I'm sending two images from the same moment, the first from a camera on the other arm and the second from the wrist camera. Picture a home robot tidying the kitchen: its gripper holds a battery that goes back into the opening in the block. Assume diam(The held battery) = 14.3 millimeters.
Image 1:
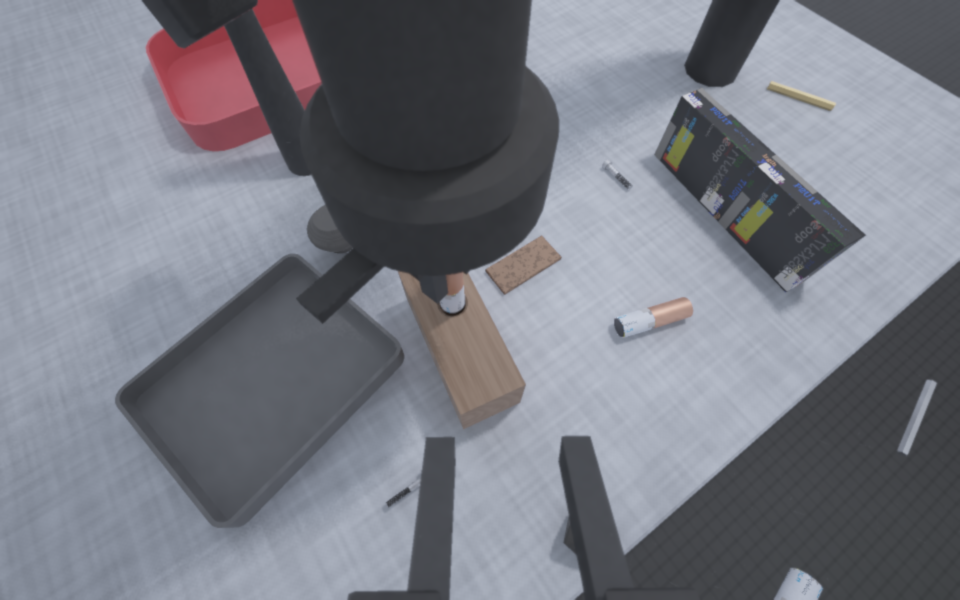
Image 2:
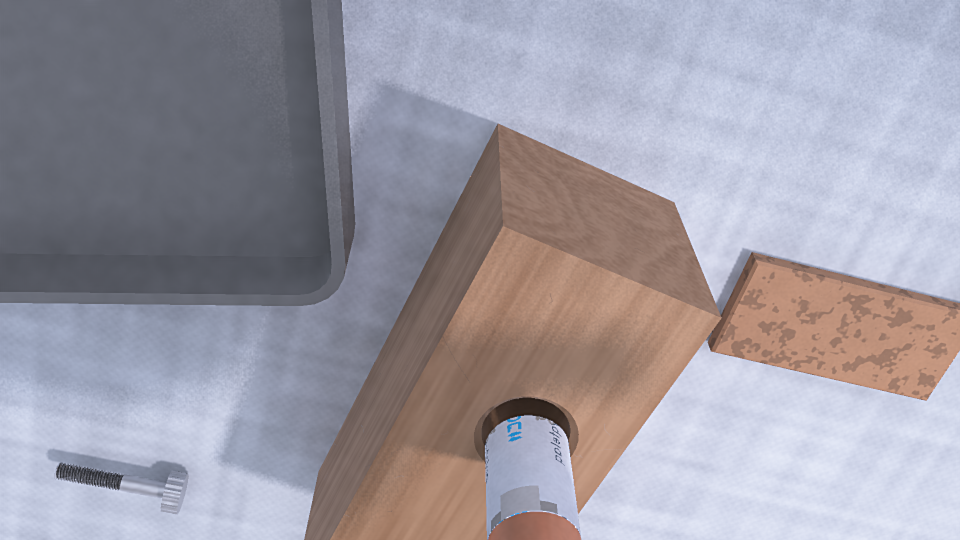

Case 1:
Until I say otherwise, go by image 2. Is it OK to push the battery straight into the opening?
Yes. It's lined up and straight, so slide it straight in.

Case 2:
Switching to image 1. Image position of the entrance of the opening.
[452, 303]

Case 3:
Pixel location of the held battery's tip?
[452, 301]

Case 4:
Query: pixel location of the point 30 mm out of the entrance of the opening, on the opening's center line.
[449, 278]

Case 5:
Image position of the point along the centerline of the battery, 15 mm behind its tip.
[451, 289]

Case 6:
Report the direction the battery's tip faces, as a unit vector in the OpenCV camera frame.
[0.00, 0.45, 0.89]

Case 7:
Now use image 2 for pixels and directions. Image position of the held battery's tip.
[526, 446]

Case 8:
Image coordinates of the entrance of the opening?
[526, 437]

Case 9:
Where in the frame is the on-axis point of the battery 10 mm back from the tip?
[529, 488]

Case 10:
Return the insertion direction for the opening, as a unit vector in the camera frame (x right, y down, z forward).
[0.00, -0.51, 0.86]

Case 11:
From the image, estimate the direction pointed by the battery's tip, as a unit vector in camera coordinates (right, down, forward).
[-0.01, -0.51, 0.86]

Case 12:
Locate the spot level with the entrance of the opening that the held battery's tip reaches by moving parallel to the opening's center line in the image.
[526, 438]

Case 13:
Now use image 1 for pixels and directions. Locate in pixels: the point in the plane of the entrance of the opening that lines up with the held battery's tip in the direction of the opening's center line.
[452, 303]
